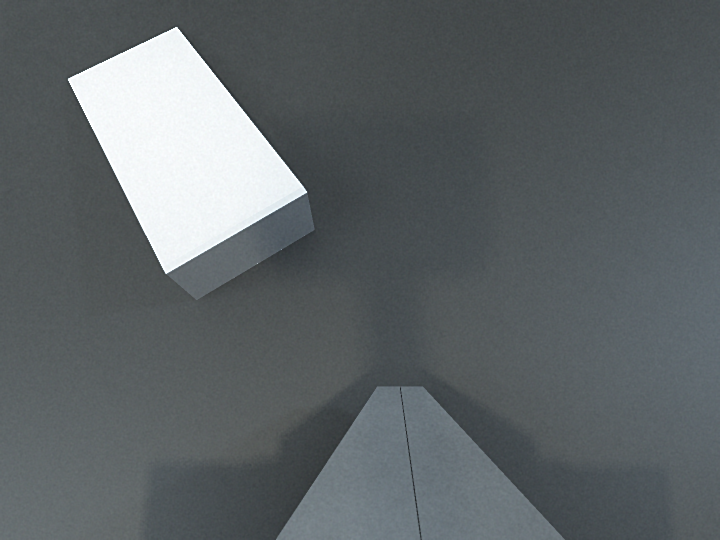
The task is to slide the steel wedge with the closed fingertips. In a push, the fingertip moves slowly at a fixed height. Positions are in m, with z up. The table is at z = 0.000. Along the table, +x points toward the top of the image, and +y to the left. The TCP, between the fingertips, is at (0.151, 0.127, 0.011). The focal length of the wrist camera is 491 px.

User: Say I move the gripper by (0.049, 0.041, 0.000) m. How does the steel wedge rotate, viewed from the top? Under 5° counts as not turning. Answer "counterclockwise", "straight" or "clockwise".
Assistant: straight
